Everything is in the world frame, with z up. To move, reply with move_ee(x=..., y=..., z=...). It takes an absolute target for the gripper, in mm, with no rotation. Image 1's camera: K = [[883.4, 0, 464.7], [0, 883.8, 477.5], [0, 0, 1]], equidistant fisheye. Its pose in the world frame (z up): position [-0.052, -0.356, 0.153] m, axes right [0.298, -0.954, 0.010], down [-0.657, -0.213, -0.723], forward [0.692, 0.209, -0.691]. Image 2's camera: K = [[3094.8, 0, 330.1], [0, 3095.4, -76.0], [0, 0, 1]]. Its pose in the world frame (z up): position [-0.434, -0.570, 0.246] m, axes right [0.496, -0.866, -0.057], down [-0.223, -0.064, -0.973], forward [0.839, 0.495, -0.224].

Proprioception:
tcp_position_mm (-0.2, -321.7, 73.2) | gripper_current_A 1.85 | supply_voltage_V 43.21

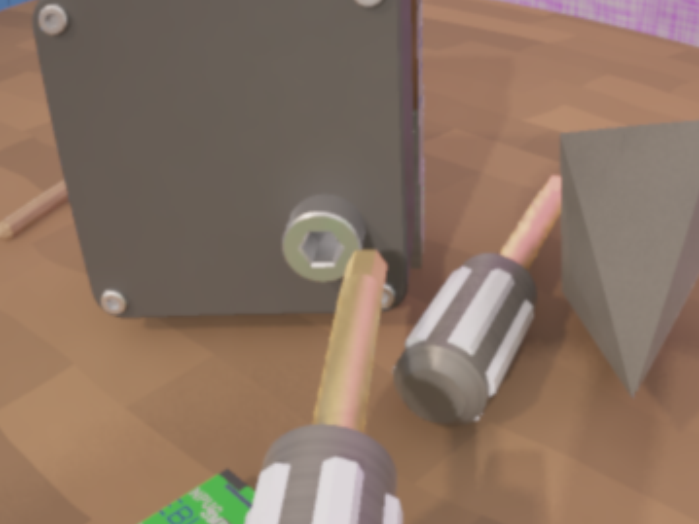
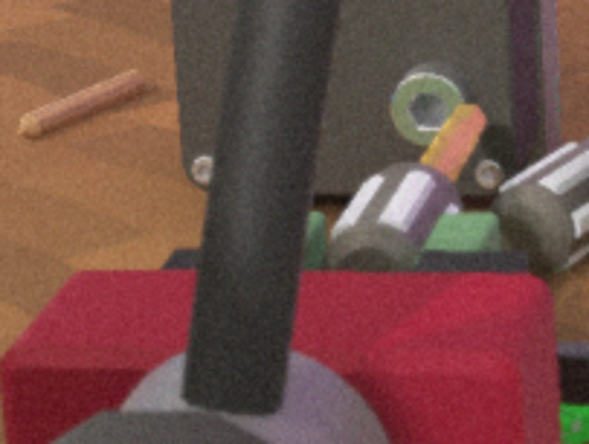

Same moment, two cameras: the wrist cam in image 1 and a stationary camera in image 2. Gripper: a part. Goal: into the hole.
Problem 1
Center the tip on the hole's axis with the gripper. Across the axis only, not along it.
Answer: move_ee(x=-3.0, y=-312.7, z=72.8)
